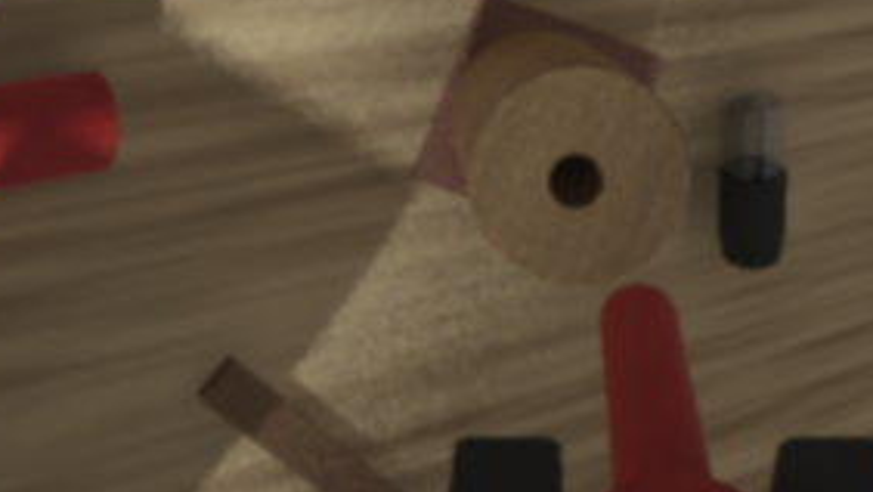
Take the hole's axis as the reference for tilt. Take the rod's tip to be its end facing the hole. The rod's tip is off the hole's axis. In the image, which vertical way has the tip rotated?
Up
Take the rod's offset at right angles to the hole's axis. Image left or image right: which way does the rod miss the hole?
Image left
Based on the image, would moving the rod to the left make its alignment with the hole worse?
Yes
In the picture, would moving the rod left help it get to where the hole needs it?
No
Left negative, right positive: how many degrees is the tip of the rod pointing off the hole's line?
7°
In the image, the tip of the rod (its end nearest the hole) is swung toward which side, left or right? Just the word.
right
